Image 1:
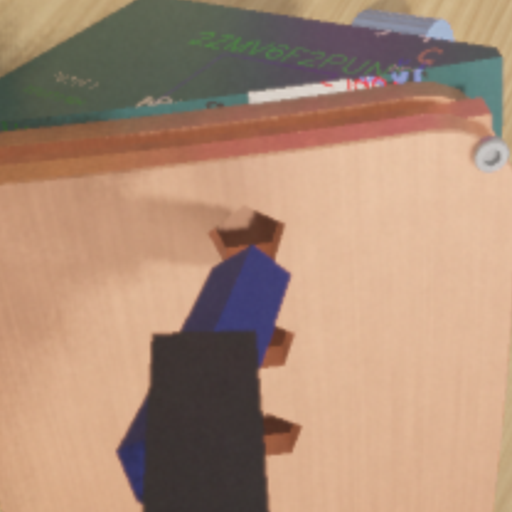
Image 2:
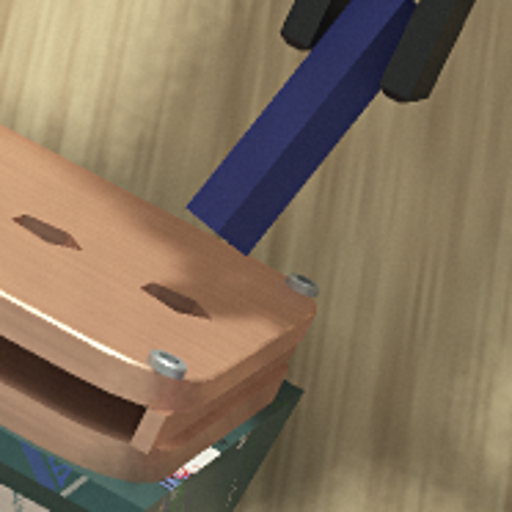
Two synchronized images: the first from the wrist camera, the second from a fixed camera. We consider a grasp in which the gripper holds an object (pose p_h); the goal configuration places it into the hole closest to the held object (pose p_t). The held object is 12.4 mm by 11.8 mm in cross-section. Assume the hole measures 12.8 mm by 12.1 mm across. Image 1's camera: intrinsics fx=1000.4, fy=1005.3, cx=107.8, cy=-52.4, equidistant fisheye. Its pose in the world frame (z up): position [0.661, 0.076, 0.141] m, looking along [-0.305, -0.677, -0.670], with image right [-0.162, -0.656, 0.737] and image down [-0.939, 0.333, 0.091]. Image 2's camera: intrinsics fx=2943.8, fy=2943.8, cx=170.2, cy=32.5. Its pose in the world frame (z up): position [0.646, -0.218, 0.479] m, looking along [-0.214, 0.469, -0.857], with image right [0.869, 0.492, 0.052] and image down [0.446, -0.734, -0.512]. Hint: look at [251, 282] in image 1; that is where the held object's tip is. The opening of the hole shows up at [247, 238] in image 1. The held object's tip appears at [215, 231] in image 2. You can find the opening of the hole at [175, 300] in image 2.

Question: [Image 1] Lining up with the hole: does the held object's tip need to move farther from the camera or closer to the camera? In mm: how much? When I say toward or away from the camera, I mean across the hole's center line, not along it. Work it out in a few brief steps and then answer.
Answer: Image 1: tip at [251, 282], hole at [247, 238]
Image 2: tip at [215, 231], hole at [175, 300]
Let g be the gap along the axis, d the offset away from image 1's camera, and s the offset to the right in image 1
s ≈ 0.0 mm
In image 1 it looks 6.7 mm out along the axis: 0.58 g + 0.82 d = 6.7
In image 2 it looks 12.5 mm out along the axis: 0.97 g + 0.05 d - 0.23 s = 12.5
Solving: g = 12.9 mm, d = -1.0 mm
Final answer: Farther, 1.0 mm
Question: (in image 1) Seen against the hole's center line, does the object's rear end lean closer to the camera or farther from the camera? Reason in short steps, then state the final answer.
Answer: Tip at [251, 282]
10 mm back along its center line: [238, 314]
If it were straight, that would be at [255, 324]
The difference has a component of 10.0 px closer to the camera
At about 5.29 px/mm, that's 10.0 / 5.29 = 1.9 mm
Its rear end leans asin(1.9 / 10) = 11° that way, so its tip points farther from the camera
Final answer: Closer
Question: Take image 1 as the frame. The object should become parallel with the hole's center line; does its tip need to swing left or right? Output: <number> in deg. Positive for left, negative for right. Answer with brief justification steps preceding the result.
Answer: Tip at [251, 282]
10 mm back along its center line: [238, 314]
If it were straight, that would be at [255, 324]
The difference has a component of 15.7 px left
At about 7.02 px/mm, that's 15.7 / 7.02 = 2.2 mm
Its rear end leans asin(2.2 / 10) = 13° that way, so its tip points right
Final answer: 13
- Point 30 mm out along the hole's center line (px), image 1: [258, 362]
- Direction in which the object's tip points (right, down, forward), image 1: [0.31, -0.15, 0.94]
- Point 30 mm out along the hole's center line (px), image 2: [256, 132]
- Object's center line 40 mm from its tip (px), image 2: [373, 34]
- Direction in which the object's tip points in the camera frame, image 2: [-0.63, 0.78, -0.02]
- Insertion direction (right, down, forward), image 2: [-0.42, 0.89, 0.15]
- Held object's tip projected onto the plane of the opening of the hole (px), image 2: [180, 303]
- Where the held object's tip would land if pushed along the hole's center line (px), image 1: [247, 234]
